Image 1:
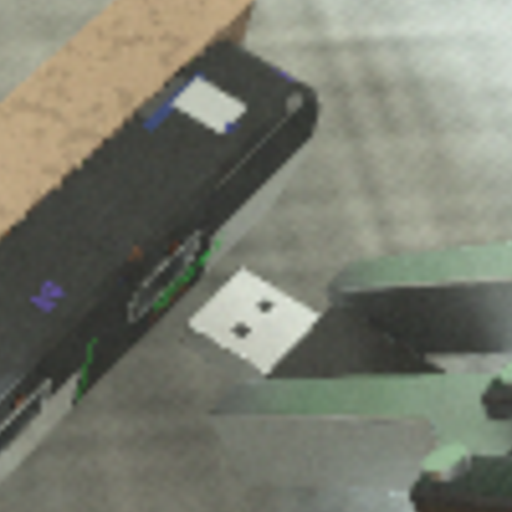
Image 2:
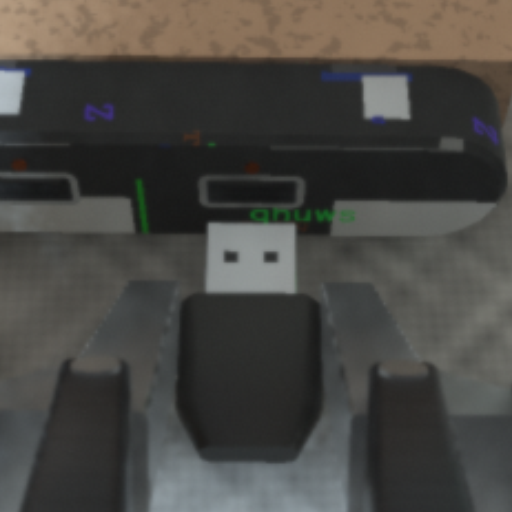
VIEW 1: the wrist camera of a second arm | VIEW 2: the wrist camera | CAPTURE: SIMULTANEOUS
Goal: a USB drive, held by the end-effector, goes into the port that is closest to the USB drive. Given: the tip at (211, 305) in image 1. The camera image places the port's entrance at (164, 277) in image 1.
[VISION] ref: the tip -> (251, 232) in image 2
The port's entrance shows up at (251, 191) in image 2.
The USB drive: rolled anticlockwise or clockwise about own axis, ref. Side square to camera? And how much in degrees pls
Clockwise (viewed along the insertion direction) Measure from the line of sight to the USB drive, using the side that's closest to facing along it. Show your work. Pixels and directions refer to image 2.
Across its tip, its midline runs from (207, 231) to (294, 232)
Square to the camera, that would run from (207, 231) to (294, 232)
So it's rolled about 0°
So: 0°
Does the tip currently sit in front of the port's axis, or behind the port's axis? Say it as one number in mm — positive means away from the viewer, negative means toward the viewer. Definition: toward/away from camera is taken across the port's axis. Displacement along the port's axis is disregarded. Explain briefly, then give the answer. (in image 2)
Image 2: tip at (251, 232), port at (251, 191)
Image 1: tip at (211, 305), port at (164, 277)
Let g be the gap along the axis, d the offset away from image 2's camera, and s the offset to the right in image 2
s ≈ 0.0 mm
In image 2 it looks 5.5 mm out along the axis: 0.79 g + 0.61 d = 5.5
In image 1 it looks -0.1 mm across the axis (down is positive): 0.63 d - 0.78 s = -0.1
Solving: g = 7.1 mm, d = -0.2 mm
So: -0.2
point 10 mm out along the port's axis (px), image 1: (230, 319)
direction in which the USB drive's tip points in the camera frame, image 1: [-0.77, -0.54, 0.34]
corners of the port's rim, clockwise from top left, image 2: (205, 179), (298, 180), (296, 203), (206, 202)
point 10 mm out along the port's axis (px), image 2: (251, 250)
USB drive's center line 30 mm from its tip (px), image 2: (249, 428)
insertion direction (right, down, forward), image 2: [0.00, -0.87, 0.49]
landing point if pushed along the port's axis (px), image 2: (251, 191)
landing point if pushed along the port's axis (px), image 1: (164, 276)
